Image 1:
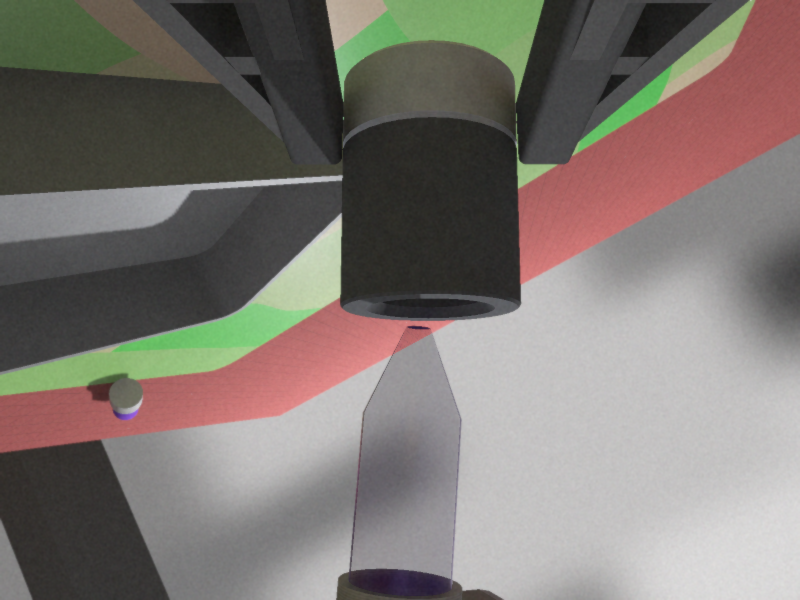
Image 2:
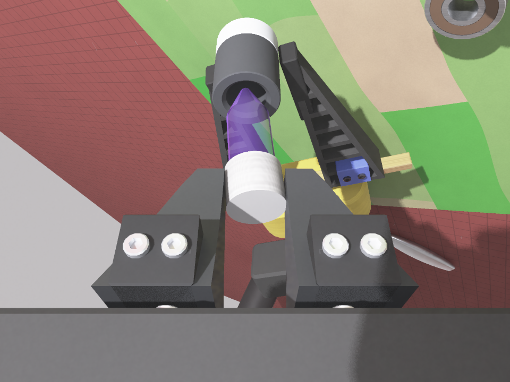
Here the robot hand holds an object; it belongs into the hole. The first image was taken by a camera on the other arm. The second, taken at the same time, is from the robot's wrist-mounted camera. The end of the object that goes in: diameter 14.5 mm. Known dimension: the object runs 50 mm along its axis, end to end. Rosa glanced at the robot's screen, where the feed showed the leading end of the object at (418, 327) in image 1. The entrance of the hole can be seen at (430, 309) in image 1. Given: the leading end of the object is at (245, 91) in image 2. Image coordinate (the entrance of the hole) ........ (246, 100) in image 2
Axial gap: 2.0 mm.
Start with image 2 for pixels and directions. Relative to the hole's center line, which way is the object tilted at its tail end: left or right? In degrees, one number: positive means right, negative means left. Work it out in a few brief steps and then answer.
Tip at (245, 91)
30 mm back along its center line: (251, 155)
If it were straight, that would be at (244, 155)
The difference has a component of 7.4 px right
At about 3.2 px/mm, that's 7.4 / 3.2 = 2.3 mm
Its tail end leans asin(2.3 / 30) = 4° that way, so its tip points left
Answer: +4
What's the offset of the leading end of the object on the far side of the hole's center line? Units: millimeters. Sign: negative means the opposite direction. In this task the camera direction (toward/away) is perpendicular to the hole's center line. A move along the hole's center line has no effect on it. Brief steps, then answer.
Image 2: tip at (245, 91), hole at (246, 100)
Image 1: tip at (418, 327), hole at (430, 309)
Let g be the gap along the axis, d the offset away from image 2's camera, and s the offset to the right in image 2
s ≈ -0.4 mm
In image 2 it looks -2.9 mm out along the axis: 0.66 g + 0.75 d = -2.9
In image 1 it looks 2.7 mm out along the axis: 0.99 g - 0.14 d - 0.06 s = 2.7
Solving: g = 1.9 mm, d = -5.6 mm
Answer: -5.6
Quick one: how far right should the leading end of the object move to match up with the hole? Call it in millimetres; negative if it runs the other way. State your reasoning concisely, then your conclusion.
Tip at (245, 91), hole at (246, 100)
Gap along the axis ≈ 2.0 mm
Pushed straight in, it lands at (245, 88)
Its miss has a component of 1.1 px left
Scale that way ≈ 2.75 px/mm
Offset = 1.1 / 2.75 = 0.4 mm
Answer: +0.4
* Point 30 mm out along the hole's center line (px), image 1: (431, 530)
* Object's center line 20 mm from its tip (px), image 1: (408, 465)
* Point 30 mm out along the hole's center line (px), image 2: (245, 162)
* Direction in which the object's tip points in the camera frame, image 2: [-0.08, -0.81, 0.59]
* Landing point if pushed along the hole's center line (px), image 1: (418, 314)
